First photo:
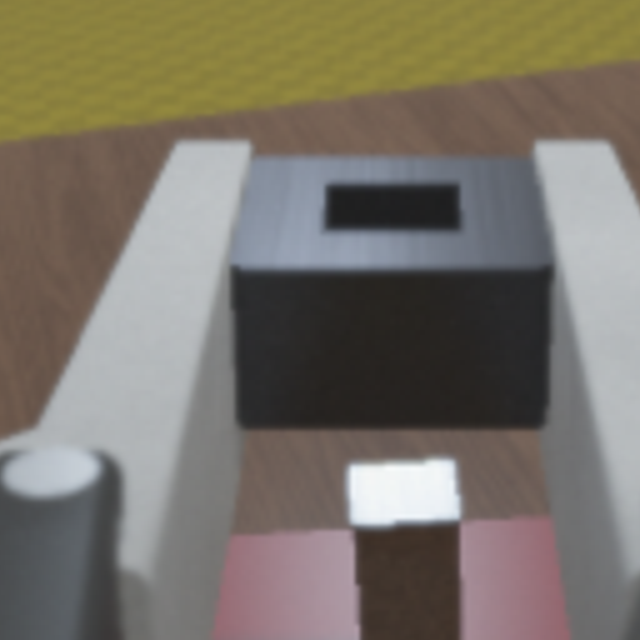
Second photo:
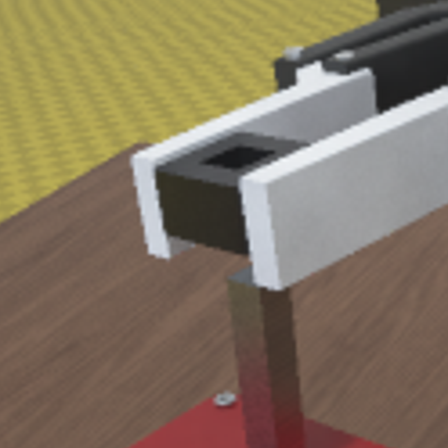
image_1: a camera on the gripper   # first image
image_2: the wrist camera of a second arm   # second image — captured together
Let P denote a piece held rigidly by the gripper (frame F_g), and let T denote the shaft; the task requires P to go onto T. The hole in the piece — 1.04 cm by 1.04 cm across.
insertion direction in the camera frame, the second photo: [0.07, 0.90, 0.42]
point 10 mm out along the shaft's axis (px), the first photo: (398, 383)
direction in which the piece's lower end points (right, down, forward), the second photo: [0.12, 0.91, 0.41]
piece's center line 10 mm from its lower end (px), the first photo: (392, 246)
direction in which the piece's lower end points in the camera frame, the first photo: [0.00, 0.92, 0.40]
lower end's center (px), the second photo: (248, 224)

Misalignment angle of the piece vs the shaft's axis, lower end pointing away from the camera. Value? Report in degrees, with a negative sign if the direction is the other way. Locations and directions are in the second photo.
-1
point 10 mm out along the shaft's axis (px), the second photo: (252, 226)
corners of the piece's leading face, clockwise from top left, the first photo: (258, 303), (527, 303), (549, 433), (234, 433)
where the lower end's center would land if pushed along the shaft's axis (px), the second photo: (254, 277)
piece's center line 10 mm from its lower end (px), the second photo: (240, 173)
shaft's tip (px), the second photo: (257, 274)
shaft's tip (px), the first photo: (403, 492)

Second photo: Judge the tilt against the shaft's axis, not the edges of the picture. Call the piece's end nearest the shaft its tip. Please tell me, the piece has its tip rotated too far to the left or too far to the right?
Too far to the right.

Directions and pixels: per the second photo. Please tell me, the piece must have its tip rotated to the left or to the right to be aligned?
To the left.

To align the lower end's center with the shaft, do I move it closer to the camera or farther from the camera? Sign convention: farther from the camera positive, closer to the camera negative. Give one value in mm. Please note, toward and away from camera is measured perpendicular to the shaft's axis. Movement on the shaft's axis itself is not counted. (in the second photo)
1.2

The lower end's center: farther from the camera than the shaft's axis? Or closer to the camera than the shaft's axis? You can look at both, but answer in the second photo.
closer
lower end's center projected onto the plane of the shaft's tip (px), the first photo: (398, 483)
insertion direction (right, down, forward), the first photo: [0.04, 0.91, 0.42]
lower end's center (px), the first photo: (392, 363)
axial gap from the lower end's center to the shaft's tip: 11.1 mm

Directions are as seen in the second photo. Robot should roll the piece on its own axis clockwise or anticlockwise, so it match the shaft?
anticlockwise

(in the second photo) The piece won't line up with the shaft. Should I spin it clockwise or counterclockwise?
Spin it 3° counterclockwise.

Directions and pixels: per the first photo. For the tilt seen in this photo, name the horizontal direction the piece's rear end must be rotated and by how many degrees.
Left, 2°

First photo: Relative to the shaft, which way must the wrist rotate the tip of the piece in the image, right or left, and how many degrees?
Right, 2 degrees

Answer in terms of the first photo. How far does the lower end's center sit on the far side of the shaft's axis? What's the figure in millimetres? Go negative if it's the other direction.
1.3

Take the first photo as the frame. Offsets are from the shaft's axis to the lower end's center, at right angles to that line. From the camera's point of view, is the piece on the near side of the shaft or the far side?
The far side.
